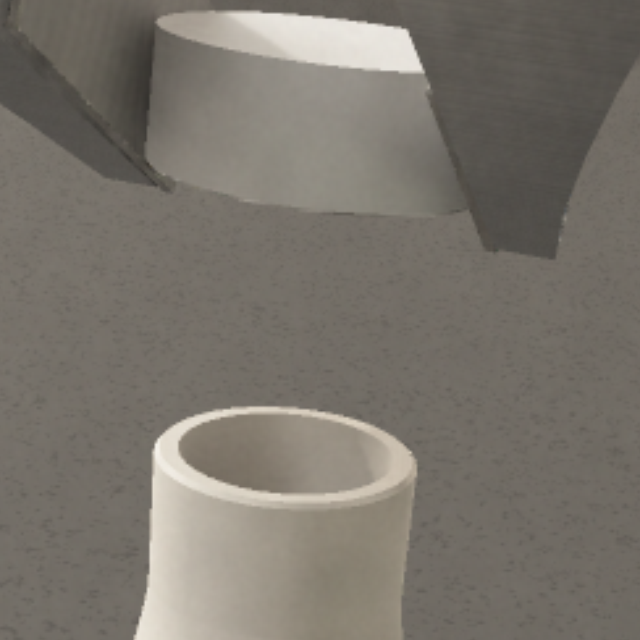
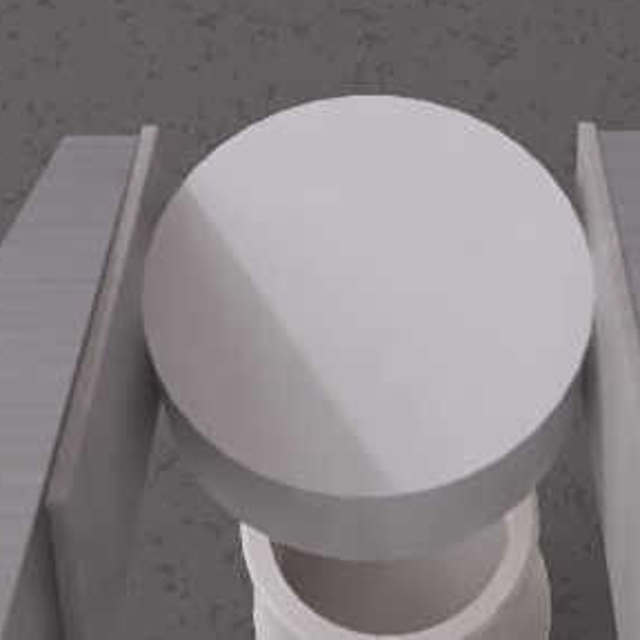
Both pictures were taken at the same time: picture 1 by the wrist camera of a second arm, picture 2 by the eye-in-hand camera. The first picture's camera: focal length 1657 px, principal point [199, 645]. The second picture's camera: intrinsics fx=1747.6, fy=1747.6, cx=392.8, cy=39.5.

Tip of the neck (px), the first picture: [285, 451]
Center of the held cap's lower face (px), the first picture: [315, 174]
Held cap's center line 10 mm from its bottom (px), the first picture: [330, 57]
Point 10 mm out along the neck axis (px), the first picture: [293, 350]
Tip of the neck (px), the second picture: [388, 511]
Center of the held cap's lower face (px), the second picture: [371, 357]
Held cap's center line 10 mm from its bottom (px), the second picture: [368, 291]
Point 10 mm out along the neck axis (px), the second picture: [382, 467]
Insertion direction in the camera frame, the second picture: [0.05, 0.57, 0.82]
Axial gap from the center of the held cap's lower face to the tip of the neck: 25.5 mm
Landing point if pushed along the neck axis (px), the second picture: [388, 484]
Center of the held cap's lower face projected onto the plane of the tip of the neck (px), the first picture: [292, 443]
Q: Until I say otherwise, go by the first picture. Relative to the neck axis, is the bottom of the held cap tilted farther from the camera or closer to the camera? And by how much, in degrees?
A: 1° closer
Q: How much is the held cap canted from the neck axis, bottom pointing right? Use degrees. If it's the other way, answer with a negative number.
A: -3
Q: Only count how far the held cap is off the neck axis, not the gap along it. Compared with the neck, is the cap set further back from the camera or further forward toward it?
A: Further back
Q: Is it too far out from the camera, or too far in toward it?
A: Too far out from the camera, 2.2 mm.
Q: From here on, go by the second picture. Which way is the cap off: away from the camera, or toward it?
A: away
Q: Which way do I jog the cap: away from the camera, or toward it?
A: toward
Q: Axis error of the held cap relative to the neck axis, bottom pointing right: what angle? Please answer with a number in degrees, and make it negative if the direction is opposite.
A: -2
